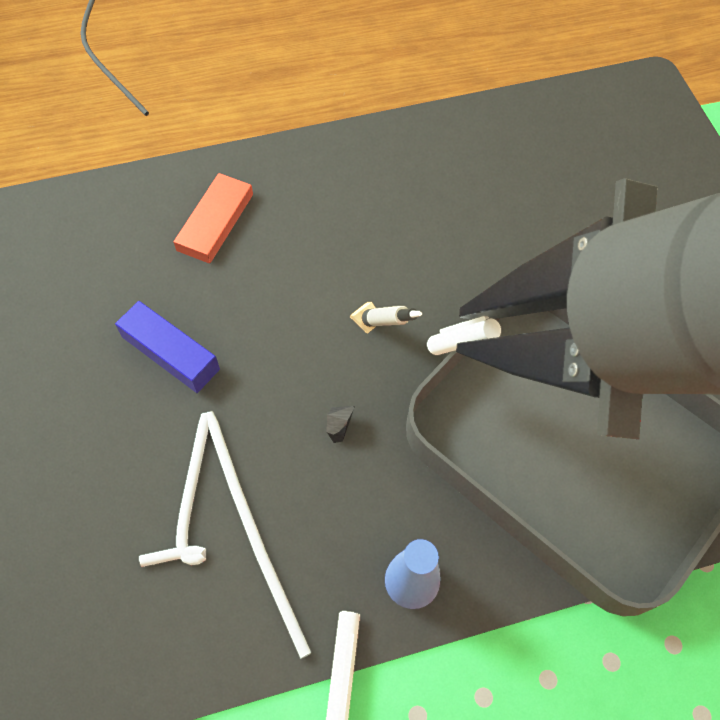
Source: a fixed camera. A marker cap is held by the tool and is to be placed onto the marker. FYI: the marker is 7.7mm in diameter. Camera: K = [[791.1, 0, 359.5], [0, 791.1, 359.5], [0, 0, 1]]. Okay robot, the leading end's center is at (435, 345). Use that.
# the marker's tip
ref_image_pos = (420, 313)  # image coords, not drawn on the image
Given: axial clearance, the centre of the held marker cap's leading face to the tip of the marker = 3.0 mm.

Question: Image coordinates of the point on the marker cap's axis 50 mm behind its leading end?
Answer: (485, 331)
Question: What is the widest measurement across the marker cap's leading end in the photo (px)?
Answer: 19 px
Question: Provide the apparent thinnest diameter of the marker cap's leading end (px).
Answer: 16 px
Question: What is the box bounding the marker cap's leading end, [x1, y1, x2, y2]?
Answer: [427, 335, 443, 354]
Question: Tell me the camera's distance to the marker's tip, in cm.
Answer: 46.1 cm
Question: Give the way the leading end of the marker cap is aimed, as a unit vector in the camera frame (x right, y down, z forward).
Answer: [-0.43, 0.13, 0.89]
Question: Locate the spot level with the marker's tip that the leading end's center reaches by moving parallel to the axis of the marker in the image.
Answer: (433, 345)
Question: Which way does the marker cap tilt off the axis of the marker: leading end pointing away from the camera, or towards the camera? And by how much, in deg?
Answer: towards, 3°
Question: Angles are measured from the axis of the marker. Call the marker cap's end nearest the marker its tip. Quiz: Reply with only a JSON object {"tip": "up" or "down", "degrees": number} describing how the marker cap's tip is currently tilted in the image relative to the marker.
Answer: {"tip": "down", "degrees": 8}
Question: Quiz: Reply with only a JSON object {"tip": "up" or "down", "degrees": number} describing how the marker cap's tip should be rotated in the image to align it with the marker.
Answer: {"tip": "up", "degrees": 8}
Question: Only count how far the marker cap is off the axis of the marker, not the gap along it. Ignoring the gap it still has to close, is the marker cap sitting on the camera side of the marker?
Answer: No
